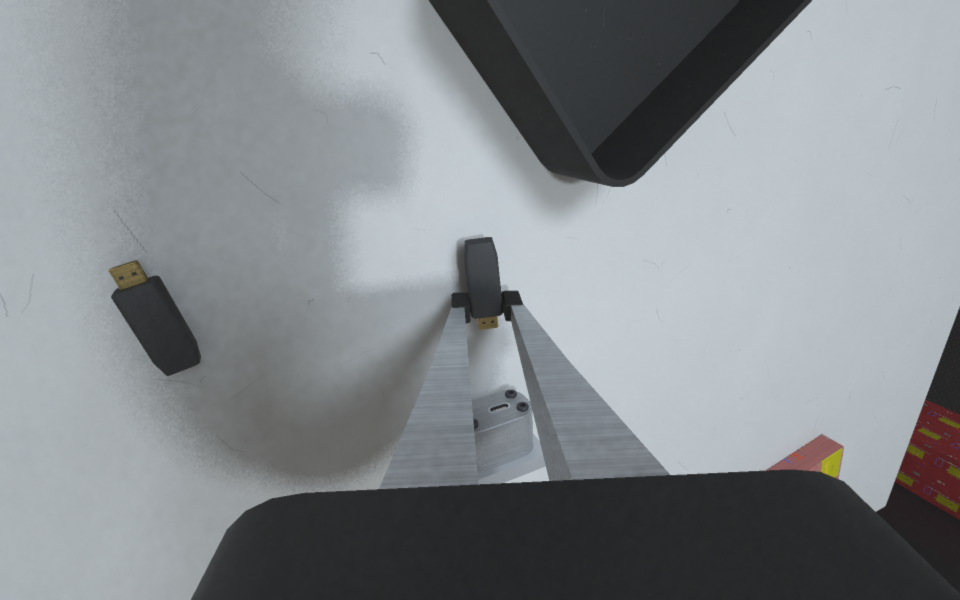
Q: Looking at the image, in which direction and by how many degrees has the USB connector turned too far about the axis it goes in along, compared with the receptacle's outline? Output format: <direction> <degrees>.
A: clockwise 21

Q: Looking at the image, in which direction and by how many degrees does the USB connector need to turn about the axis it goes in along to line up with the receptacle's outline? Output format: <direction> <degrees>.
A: counterclockwise 21

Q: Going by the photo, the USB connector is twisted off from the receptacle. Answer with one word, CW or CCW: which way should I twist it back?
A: CCW

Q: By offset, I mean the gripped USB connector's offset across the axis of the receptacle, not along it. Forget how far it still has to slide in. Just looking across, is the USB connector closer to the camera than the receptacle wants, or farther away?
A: farther away

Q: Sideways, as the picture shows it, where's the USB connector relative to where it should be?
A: Too far left

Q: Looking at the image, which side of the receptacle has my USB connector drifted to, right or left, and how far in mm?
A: Left, 2 mm

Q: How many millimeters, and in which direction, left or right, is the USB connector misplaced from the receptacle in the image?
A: 2 mm, left

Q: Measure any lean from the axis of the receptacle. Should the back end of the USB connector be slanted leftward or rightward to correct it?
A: It should be slanted rightward.
